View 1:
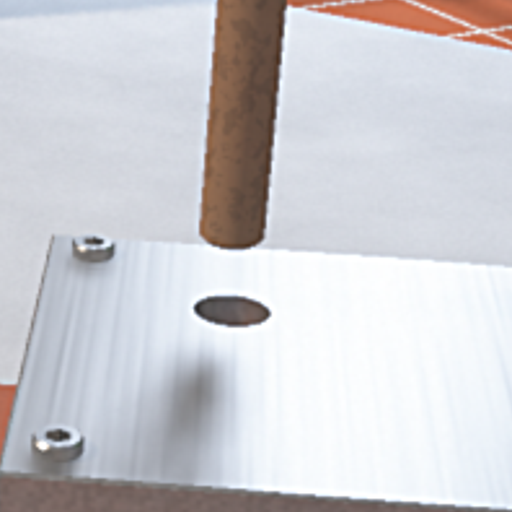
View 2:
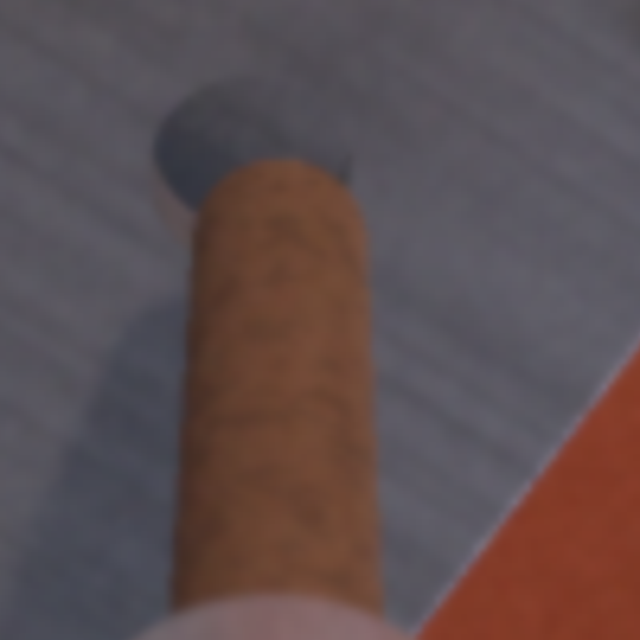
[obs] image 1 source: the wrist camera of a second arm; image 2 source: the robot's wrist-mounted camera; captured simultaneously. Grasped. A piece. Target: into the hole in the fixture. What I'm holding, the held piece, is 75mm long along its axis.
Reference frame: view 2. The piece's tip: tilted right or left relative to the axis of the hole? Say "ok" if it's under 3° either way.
ok
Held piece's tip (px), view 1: [231, 240]
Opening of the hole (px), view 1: [232, 310]
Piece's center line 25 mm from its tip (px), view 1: [250, 18]
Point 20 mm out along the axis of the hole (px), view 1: [247, 141]
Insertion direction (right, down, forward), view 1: [-0.05, 0.86, 0.51]
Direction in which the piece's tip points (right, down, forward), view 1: [-0.05, 0.86, 0.51]
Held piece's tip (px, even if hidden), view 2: [280, 237]
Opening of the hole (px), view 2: [249, 174]
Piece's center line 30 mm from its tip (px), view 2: [277, 517]
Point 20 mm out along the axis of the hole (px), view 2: [244, 337]
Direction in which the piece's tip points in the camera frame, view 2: [0.02, -0.44, 0.90]
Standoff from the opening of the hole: 8.0 mm
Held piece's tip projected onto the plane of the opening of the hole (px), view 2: [280, 175]
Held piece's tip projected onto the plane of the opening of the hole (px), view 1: [225, 306]
